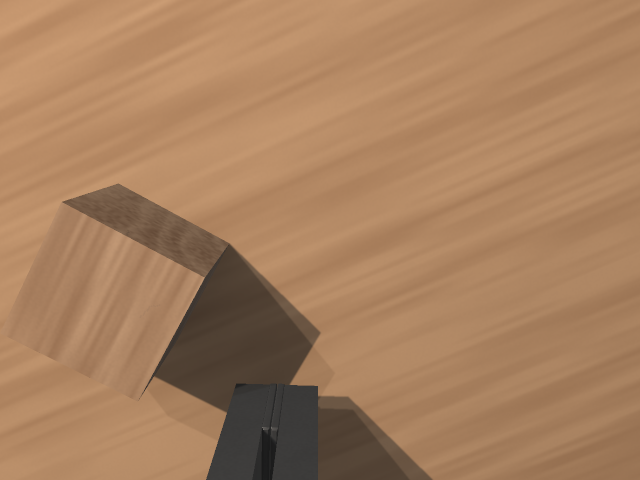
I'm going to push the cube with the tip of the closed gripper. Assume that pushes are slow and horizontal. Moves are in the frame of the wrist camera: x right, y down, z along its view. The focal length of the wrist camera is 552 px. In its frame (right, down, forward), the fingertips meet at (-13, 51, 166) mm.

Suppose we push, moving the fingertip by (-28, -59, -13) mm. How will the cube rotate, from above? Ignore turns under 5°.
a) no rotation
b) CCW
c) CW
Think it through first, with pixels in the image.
The push goes from (277, 409) to (173, 210).
In the image, it goes mostly up.
The center of mass is at (127, 283). Projected to the push's height, it's at (135, 276).
The push's line passes right of the center of mass.
Pushing up, right of the center of mass, turns it counterclockwise.
Answer: b

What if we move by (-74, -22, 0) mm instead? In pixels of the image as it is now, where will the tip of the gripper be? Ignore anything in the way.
(30, 336)

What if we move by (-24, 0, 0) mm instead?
(197, 409)

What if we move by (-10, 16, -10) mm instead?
(237, 478)
